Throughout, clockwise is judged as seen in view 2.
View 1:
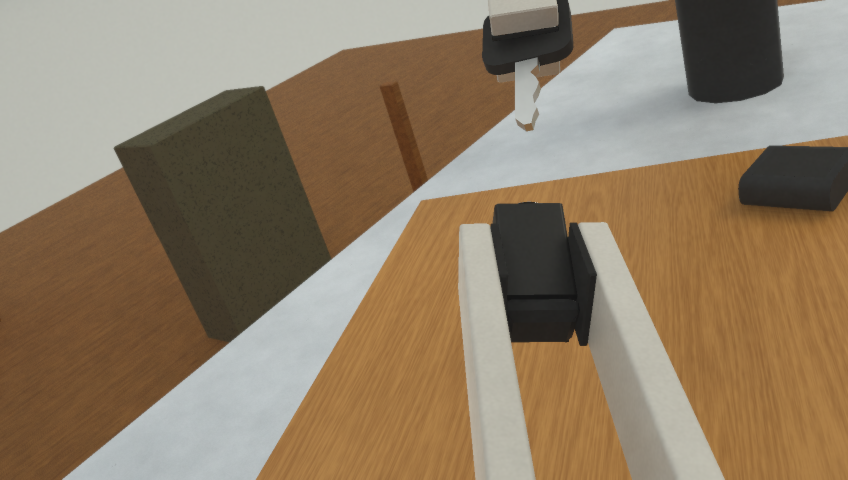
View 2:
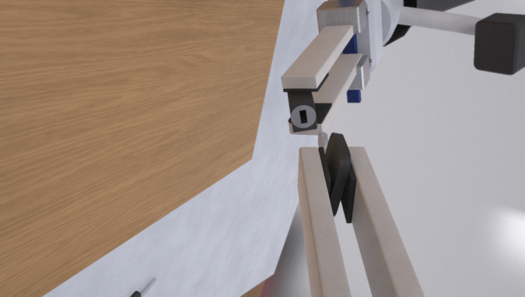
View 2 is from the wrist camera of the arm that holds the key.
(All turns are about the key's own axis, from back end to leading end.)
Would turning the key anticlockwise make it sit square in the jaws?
yes
